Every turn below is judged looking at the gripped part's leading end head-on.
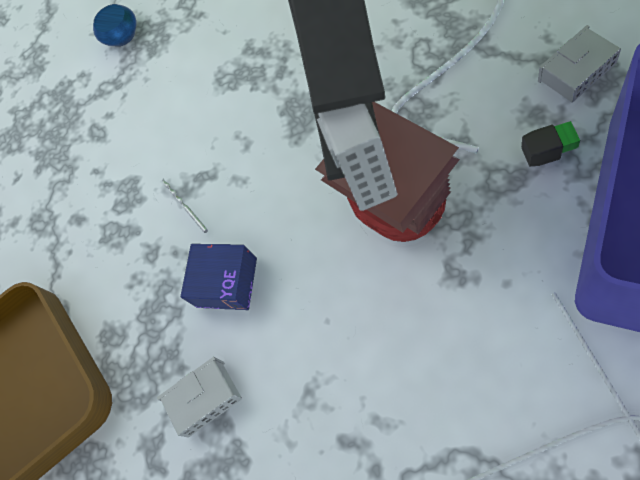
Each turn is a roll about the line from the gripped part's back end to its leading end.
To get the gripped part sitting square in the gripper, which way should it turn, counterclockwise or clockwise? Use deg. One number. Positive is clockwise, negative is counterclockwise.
7
